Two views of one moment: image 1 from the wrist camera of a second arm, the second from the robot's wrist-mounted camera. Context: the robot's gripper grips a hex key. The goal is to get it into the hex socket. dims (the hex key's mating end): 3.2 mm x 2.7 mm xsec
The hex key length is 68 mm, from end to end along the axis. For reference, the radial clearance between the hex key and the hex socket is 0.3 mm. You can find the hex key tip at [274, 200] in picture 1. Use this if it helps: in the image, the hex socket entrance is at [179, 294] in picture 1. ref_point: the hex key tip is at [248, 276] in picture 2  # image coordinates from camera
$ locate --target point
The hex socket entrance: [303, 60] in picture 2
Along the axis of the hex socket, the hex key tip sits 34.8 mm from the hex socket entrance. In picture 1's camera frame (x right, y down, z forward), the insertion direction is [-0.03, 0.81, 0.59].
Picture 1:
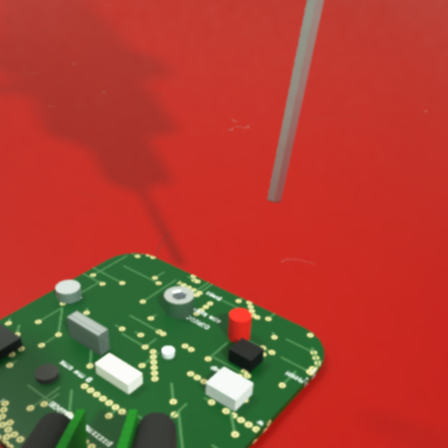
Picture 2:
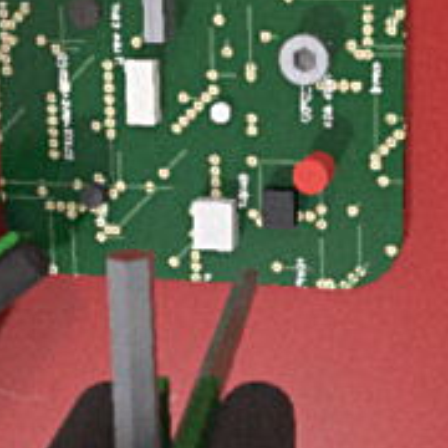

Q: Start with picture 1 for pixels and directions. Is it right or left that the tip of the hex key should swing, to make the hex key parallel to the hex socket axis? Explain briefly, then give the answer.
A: Tip at [274, 200]
30 mm back along its center line: [307, 36]
If it were straight, that would be at [291, 37]
The difference has a component of 18.2 px right
At about 5.89 px/mm, that's 18.2 / 5.89 = 3.1 mm
Its rear end leans asin(3.1 / 30) = 6° that way, so its tip points left
So: right

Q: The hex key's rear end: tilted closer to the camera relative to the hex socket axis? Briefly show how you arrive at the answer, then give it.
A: If it were straight, the hex key would be seen about 64° from end-on
It's seen about 72° from end-on
Its rear end leans 72 - 64 = 8° farther from the camera, so its tip points closer to the camera
So: no

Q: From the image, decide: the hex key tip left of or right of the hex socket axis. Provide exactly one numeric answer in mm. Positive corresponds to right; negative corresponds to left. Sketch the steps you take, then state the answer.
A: Tip at [274, 200], hex socket at [179, 294]
Gap along the axis ≈ 34.8 mm
Pushed straight in, it lands at [259, 334]
Its miss has a component of 81.9 px right
Scale that way ≈ 4.06 px/mm
Offset = 81.9 / 4.06 = 20.2 mm
So: 20.2

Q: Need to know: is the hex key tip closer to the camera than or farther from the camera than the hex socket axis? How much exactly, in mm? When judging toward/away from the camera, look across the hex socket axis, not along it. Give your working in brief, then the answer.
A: Picture 1: tip at [274, 200], hex socket at [179, 294]
Picture 2: tip at [248, 276], hex socket at [303, 60]
Let g be the gap along the axis, d the offset away from picture 1's camera, and s the offset to the right in picture 1
s ≈ 20.2 mm
In picture 1 it looks 18.9 mm out along the axis: 0.81 g + 0.59 d - 0.05 s = 18.9
In picture 2 it looks 18.8 mm out along the axis: 0.25 g - 0.96 d - 0.16 s = 18.8
Solving: g = 34.7 mm, d = -13.9 mm
So: closer, 13.9 mm

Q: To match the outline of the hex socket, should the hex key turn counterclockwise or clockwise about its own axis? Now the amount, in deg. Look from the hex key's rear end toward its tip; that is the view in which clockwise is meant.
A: Can't tell exactly from this view: somewhere between 18 deg clockwise and 12 deg counterclockwise. I'd look again from closer, or from another side.
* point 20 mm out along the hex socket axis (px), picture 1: [179, 226]
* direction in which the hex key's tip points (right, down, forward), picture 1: [-0.13, 0.87, 0.48]
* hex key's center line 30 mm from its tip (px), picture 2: [216, 367]
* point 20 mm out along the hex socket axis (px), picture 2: [271, 75]
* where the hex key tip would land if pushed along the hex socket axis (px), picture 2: [307, 212]

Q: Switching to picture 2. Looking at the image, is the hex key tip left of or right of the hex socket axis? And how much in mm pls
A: right, 0.3 mm
